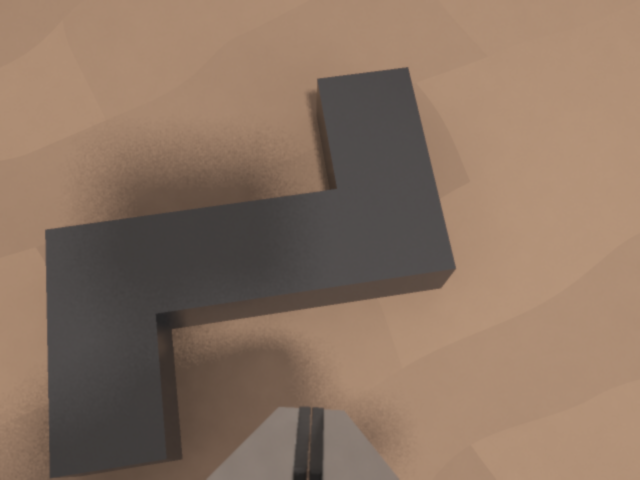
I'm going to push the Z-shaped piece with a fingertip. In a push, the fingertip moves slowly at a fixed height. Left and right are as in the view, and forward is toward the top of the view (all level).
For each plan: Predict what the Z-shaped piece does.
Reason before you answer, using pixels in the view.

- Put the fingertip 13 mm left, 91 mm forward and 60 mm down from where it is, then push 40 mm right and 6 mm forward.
Center of mass: (252, 260)
Path: (272, 143) to (394, 126)
Looking along the push, its line passes 38 mm left of the center of mass.
Pushing on the left turns it clockwise.
Answer: It slides, and turns clockwise by about 10° (seen from above).
